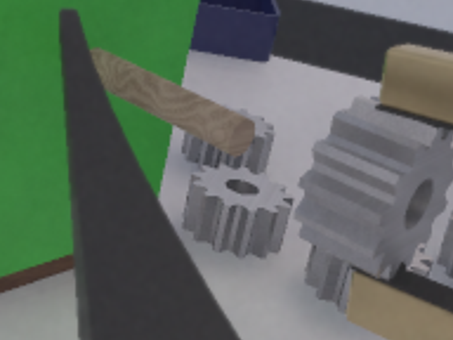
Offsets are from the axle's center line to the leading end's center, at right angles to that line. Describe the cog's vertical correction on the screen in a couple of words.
Move it down
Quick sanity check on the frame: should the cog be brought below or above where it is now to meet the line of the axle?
Below
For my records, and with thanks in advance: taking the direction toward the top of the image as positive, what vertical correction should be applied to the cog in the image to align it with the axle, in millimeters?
-3.6 mm
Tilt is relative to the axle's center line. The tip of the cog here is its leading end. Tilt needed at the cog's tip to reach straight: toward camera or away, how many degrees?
Away, 3°
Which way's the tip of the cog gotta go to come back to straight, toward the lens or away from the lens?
Away
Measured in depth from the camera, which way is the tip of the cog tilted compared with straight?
Toward the camera
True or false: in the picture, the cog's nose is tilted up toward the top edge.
False
